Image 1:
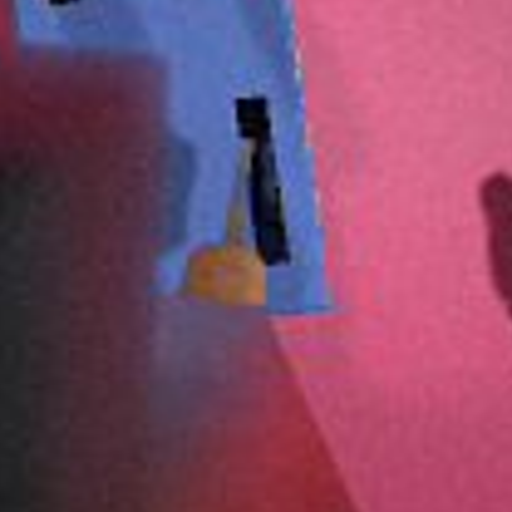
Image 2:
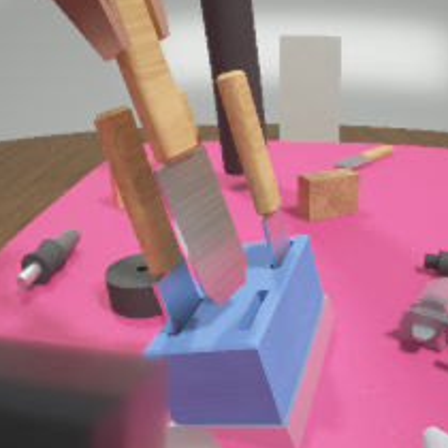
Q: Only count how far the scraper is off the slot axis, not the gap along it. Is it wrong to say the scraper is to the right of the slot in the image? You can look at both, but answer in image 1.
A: Yes

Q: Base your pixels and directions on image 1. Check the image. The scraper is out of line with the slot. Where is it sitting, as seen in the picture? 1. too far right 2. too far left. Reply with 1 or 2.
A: 2

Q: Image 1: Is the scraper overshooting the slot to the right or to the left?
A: left

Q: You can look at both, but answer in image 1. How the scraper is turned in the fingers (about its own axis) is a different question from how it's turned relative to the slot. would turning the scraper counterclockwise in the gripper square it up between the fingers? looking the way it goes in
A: yes

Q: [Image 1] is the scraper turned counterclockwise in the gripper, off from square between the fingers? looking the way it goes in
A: no

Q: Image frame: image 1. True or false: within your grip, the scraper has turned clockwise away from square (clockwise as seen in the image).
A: True

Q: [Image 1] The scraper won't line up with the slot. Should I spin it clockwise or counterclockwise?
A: Spin it 18° counterclockwise.

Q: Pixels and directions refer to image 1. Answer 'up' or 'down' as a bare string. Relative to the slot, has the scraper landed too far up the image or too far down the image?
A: down

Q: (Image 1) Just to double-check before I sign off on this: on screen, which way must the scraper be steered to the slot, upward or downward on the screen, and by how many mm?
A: Upward, 2.8 mm

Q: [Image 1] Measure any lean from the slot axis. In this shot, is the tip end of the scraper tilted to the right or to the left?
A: It's tilted to the right.

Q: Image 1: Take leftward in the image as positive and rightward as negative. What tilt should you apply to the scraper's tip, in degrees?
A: 3°
